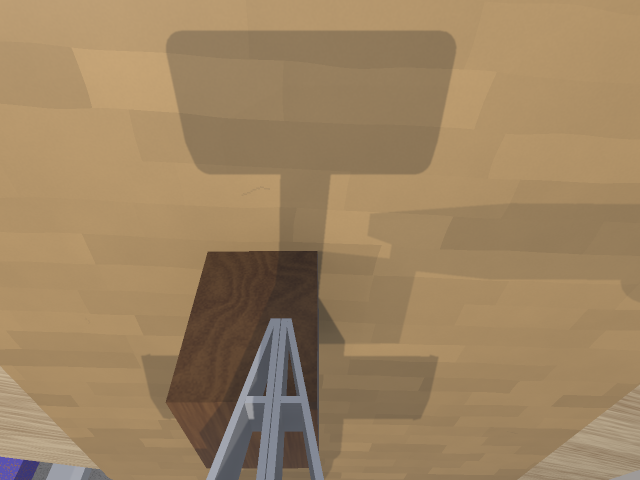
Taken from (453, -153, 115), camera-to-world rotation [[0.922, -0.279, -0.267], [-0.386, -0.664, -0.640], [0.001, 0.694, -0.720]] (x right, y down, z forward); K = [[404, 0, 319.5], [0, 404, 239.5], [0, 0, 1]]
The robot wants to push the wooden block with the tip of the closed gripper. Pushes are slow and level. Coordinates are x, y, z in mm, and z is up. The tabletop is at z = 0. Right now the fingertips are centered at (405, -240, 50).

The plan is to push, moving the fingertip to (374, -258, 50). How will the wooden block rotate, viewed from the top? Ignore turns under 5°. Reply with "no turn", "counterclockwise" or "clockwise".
counterclockwise

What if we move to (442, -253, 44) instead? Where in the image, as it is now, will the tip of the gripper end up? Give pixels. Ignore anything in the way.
(417, 307)

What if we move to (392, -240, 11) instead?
(258, 246)

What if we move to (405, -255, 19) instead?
(305, 278)
